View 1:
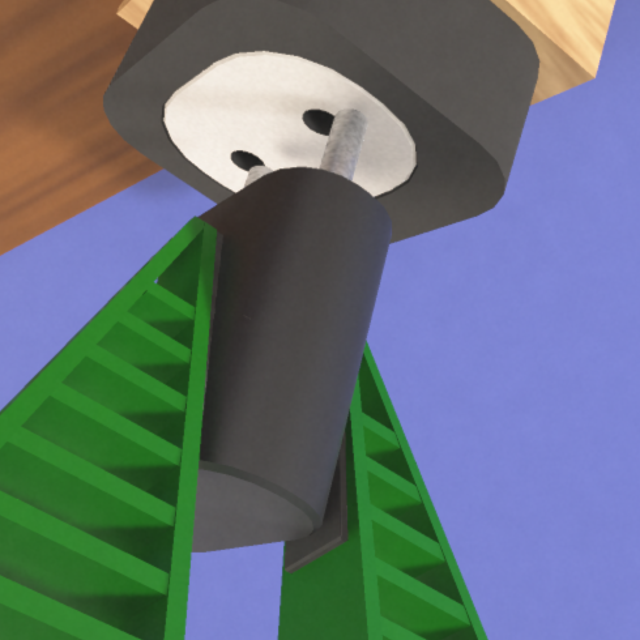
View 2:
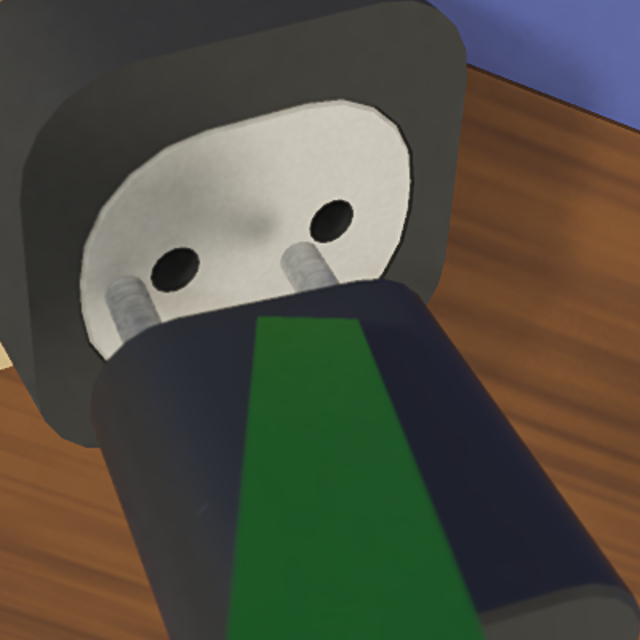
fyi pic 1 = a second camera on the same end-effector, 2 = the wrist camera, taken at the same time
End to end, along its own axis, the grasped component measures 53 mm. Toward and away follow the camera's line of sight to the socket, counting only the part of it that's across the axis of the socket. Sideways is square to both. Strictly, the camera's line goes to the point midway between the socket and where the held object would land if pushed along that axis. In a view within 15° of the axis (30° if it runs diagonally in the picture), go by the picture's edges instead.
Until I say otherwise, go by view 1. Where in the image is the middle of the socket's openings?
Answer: [282, 143]

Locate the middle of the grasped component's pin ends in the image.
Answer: [306, 147]

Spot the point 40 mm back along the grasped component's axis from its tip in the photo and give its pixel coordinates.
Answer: [223, 405]

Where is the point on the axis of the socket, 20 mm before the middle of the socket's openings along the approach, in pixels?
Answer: [233, 261]

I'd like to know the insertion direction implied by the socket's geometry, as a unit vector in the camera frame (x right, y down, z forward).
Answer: [0.36, -0.84, 0.41]

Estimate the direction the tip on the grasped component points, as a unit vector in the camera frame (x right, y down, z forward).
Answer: [0.28, -0.80, 0.52]

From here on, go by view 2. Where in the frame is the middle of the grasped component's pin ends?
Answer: [212, 272]

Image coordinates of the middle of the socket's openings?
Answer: [255, 245]

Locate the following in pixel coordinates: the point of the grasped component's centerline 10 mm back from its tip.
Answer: [244, 333]

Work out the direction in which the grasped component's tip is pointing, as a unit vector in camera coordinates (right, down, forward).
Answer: [-0.34, -0.52, 0.79]

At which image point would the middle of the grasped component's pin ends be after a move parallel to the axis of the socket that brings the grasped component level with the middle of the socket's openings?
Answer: [200, 258]

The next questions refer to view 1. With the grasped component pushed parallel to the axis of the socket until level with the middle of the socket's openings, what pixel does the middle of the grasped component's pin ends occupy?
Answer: [312, 131]

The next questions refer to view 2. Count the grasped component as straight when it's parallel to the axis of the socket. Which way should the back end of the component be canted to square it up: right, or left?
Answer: It should be canted right.

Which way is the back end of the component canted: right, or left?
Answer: It's canted left.

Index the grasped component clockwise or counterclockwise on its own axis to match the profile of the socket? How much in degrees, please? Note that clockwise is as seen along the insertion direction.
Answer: counterclockwise, 1°

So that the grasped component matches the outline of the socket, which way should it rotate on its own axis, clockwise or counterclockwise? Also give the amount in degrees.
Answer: counterclockwise, 1°

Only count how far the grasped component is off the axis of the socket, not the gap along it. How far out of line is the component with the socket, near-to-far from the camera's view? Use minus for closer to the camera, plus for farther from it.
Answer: -3.9 mm

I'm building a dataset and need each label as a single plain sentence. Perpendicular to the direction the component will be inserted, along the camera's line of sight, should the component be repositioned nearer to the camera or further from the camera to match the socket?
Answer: It should be repositioned further from the camera.

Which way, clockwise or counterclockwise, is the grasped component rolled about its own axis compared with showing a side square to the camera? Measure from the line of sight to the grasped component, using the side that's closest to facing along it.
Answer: clockwise

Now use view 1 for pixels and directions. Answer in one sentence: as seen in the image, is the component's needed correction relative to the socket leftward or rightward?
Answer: Its needed correction is leftward.

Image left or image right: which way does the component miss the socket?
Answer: Image right
